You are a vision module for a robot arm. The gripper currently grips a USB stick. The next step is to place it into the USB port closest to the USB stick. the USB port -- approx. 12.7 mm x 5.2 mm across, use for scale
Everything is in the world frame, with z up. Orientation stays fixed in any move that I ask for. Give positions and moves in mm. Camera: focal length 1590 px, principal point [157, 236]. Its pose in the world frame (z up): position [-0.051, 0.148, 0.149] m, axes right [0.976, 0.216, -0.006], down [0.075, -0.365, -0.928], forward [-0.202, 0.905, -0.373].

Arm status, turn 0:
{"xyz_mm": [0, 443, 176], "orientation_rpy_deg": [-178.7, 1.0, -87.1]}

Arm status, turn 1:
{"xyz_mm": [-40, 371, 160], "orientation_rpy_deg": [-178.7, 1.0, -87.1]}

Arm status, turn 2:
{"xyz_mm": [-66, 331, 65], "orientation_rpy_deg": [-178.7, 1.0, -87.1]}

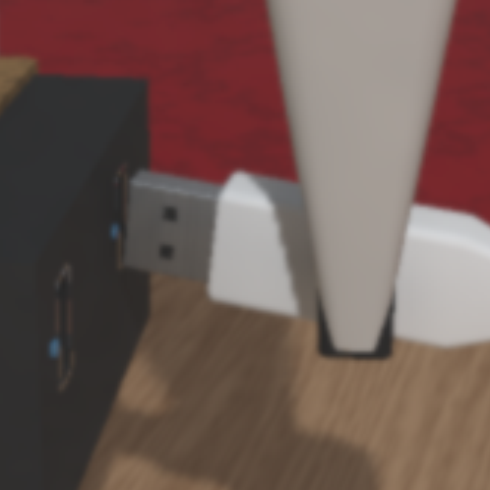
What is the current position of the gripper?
[-66, 331, 65]
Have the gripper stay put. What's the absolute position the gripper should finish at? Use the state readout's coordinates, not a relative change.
[-66, 331, 65]
